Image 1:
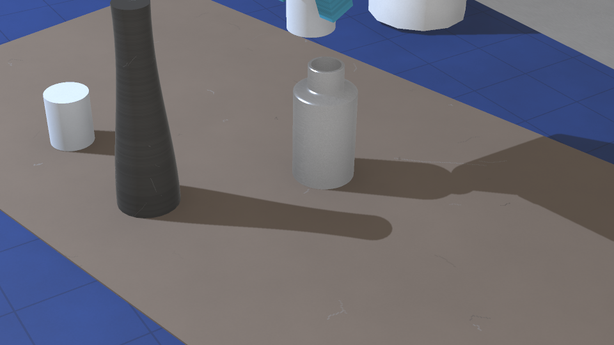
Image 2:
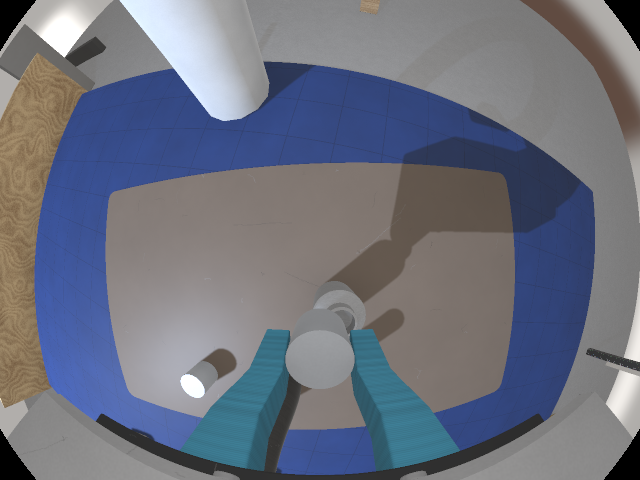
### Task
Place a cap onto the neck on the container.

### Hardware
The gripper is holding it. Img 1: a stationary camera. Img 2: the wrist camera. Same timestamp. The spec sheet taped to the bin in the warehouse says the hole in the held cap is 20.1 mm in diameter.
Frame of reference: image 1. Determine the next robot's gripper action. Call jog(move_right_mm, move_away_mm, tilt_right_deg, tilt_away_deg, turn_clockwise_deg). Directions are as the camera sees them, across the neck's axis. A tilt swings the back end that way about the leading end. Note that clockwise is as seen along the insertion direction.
jog(8.1, -8.2, 1, 1, 0)
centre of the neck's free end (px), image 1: (326, 64)
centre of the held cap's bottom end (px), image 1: (311, 27)
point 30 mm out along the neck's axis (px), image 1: (328, 8)
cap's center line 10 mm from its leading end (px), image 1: (311, 8)
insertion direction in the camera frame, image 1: [-0.02, 0.83, 0.55]
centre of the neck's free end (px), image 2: (341, 323)
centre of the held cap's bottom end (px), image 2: (320, 332)
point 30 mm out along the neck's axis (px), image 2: (347, 343)
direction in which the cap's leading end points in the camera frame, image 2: [0.00, 0.04, 1.00]
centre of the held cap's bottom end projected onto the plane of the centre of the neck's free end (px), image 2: (320, 322)
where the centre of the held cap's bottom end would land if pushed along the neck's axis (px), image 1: (310, 56)
